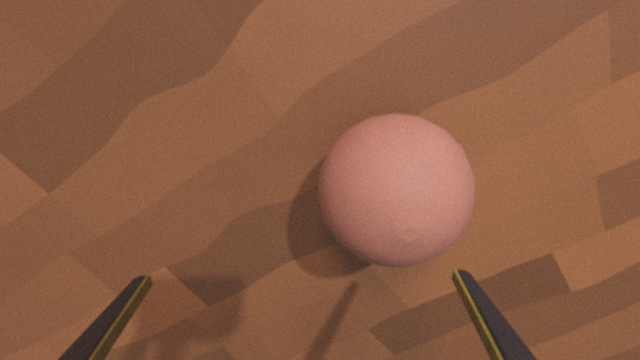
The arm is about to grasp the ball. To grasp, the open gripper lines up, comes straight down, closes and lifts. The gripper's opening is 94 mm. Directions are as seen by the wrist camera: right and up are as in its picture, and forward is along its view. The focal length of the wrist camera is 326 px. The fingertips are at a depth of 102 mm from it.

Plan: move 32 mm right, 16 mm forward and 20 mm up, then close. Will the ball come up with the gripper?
Yes

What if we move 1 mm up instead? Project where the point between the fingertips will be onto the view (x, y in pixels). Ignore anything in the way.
(300, 273)

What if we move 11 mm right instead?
(335, 276)

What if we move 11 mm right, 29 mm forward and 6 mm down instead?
(331, 270)

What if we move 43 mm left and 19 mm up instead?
(163, 215)
